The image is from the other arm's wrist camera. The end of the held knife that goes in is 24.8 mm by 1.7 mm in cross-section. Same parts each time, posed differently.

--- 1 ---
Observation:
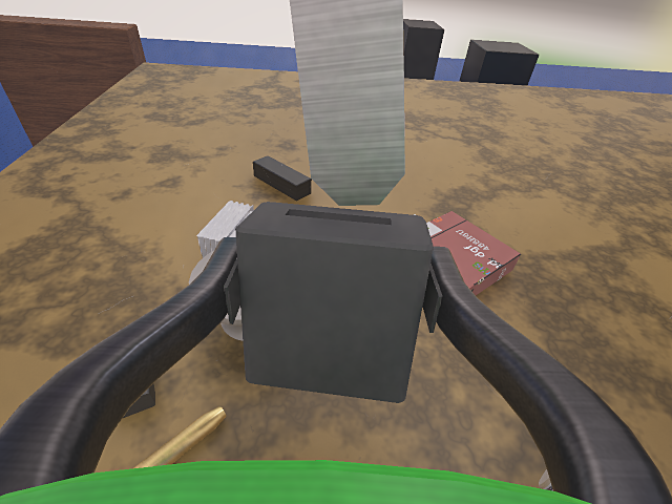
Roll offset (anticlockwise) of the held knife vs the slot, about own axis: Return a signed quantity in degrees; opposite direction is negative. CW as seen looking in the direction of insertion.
-5
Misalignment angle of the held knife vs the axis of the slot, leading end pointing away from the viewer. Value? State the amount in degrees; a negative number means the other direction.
0
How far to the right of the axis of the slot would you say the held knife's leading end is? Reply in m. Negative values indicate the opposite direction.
0.005
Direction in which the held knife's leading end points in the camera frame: [0.09, 0.90, 0.42]
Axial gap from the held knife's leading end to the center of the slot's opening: 0.003 m

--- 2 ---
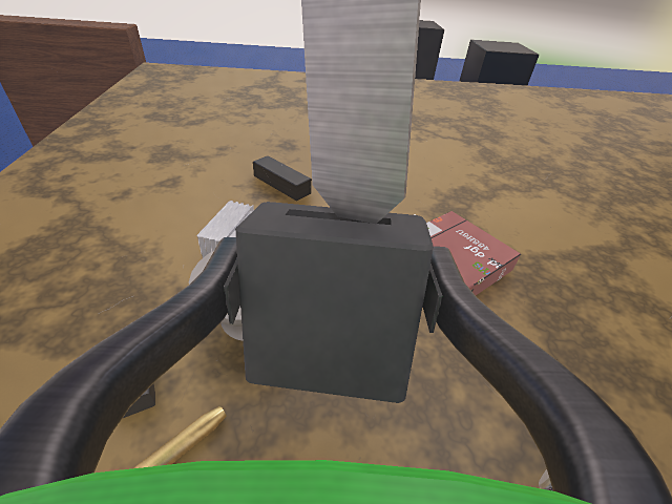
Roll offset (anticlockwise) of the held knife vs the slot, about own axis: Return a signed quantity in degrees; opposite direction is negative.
-20
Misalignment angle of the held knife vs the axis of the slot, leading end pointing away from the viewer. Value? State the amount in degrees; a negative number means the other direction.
6
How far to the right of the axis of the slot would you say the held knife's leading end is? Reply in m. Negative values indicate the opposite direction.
0.005
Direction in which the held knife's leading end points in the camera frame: [0.02, 0.86, 0.51]
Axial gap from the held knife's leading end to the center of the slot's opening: 0.001 m

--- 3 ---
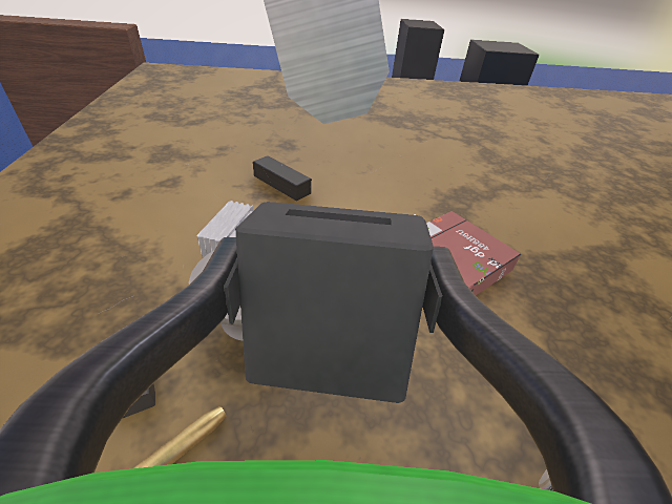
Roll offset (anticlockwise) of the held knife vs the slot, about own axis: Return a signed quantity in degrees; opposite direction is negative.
7
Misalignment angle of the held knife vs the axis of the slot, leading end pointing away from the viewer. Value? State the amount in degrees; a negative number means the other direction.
-1
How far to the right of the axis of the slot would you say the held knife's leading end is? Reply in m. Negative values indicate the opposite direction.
0.000
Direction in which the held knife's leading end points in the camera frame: [0.22, 0.89, 0.40]
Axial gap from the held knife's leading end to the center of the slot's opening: 0.025 m

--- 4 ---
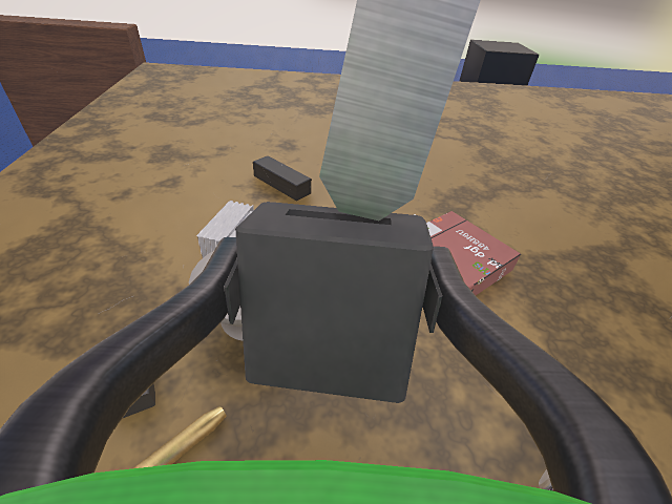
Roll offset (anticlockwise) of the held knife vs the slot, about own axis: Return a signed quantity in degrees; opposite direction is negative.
5
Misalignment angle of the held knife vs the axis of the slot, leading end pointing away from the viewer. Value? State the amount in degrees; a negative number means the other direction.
0
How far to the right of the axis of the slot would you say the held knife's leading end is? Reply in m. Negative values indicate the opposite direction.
0.005
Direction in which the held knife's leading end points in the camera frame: [-0.23, 0.87, 0.43]
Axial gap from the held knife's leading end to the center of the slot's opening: 0.001 m

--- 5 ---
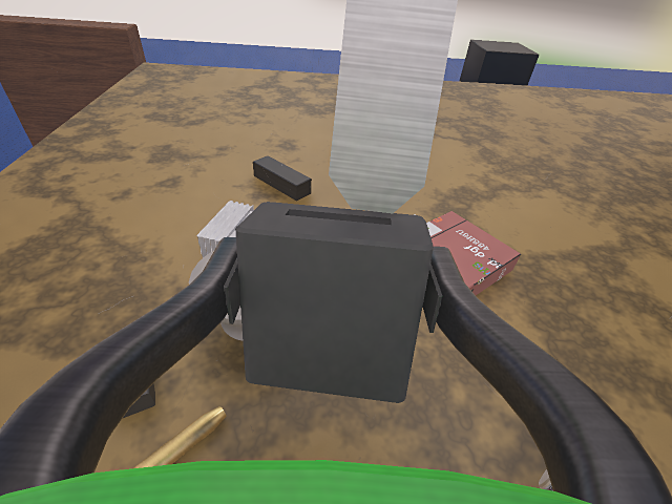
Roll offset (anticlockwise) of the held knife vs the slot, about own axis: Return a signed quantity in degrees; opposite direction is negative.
3
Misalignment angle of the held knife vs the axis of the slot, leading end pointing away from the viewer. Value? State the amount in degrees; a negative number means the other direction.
-9
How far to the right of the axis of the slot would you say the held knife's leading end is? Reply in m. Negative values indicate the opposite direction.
0.009
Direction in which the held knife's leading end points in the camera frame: [-0.11, 0.95, 0.29]
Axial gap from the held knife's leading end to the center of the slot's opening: 0.003 m

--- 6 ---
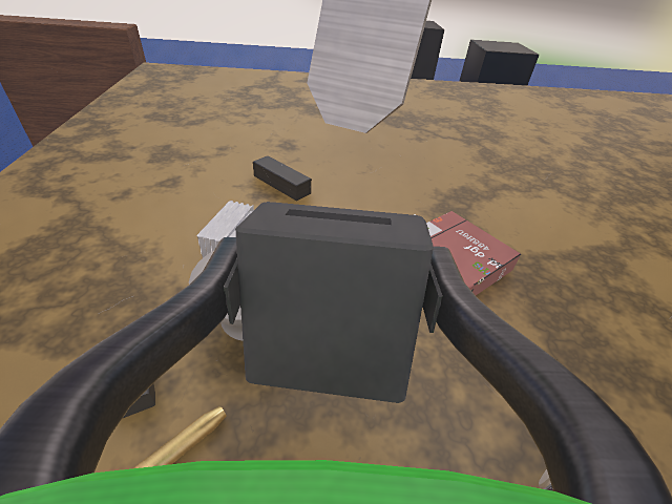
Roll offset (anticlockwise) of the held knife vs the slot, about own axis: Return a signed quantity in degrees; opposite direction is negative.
-19
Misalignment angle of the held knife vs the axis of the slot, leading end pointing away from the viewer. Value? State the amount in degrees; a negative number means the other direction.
-6
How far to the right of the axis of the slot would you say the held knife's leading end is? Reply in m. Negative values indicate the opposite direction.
0.000
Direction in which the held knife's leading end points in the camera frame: [-0.23, 0.92, 0.33]
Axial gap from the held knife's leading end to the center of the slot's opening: 0.023 m

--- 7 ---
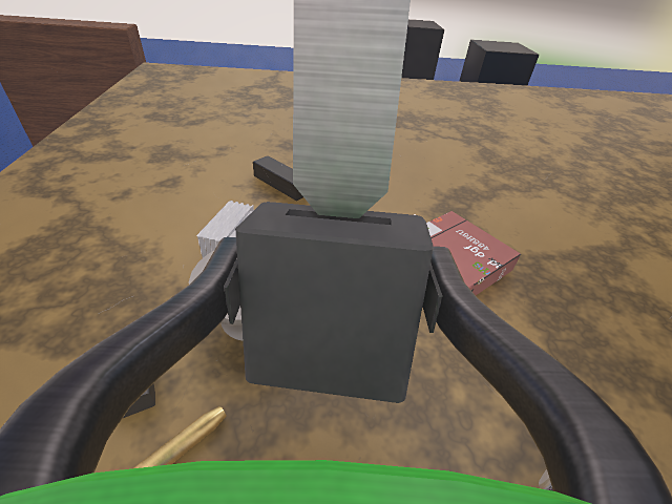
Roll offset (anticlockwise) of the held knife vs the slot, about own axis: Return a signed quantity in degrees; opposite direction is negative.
0
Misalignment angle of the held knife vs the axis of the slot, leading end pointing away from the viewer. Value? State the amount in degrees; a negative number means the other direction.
0
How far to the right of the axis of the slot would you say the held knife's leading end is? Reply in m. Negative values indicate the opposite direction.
0.000
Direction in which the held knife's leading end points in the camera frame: [-0.06, 0.90, 0.43]
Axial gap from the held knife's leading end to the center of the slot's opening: 0.000 m

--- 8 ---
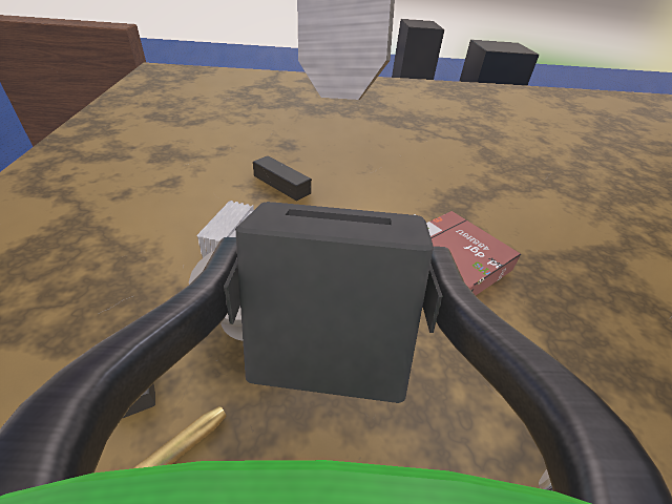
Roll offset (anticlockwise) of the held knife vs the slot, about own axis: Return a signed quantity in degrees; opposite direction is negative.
-30
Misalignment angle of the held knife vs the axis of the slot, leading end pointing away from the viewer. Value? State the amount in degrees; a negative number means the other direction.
0
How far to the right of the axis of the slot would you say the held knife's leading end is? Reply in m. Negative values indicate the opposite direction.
-0.001
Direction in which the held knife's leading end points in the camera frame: [-0.02, 0.90, 0.43]
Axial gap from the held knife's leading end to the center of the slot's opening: 0.029 m
